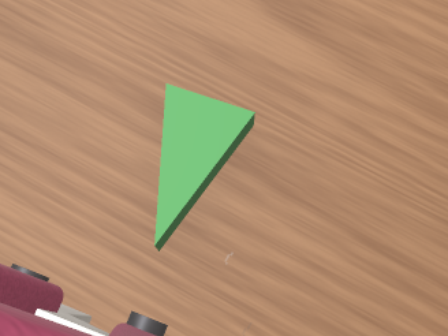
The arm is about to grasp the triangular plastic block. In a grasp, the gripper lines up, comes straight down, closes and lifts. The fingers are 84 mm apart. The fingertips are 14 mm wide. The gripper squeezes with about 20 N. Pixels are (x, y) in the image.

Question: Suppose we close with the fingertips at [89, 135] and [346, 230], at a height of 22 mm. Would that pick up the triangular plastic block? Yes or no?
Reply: No
